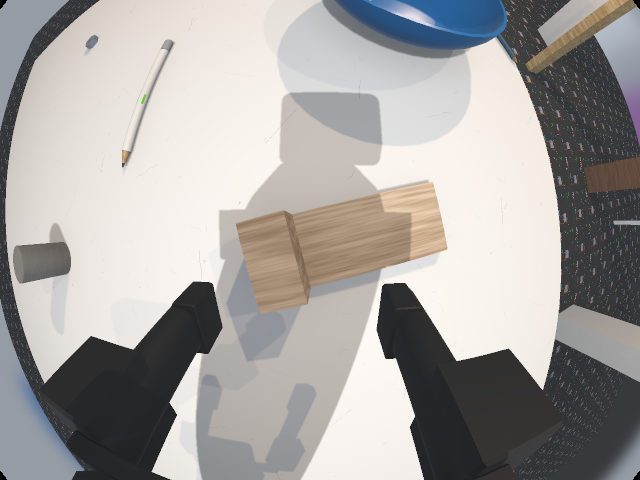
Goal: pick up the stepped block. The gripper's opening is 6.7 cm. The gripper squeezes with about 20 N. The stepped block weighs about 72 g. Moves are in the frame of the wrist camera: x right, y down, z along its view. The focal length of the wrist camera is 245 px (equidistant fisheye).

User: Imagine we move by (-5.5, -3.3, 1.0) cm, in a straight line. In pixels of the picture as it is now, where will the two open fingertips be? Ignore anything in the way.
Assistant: (136, 231) and (250, 229)

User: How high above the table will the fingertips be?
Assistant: 6.9 cm

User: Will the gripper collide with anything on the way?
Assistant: No
